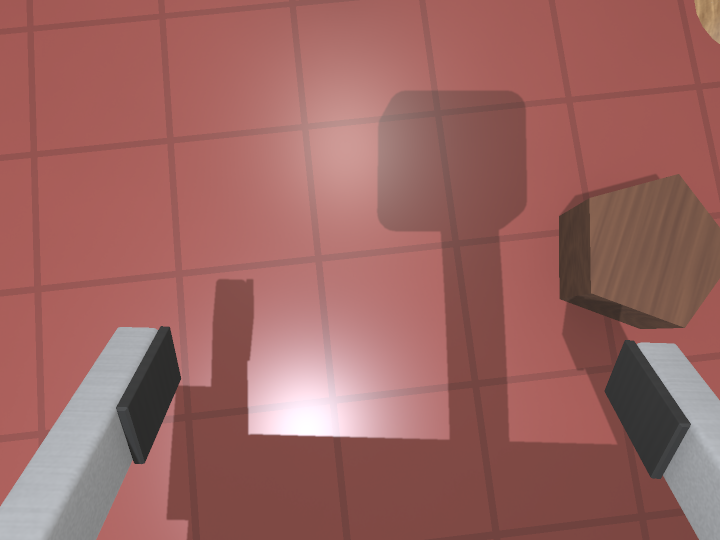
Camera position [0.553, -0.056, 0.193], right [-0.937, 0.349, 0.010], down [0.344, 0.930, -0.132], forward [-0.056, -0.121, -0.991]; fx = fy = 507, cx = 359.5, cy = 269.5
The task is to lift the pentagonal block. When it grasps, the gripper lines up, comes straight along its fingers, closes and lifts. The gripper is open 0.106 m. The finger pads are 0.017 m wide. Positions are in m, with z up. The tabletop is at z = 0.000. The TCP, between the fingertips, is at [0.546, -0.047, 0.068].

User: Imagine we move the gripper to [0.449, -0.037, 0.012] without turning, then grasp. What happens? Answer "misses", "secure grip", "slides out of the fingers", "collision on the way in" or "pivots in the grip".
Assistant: secure grip
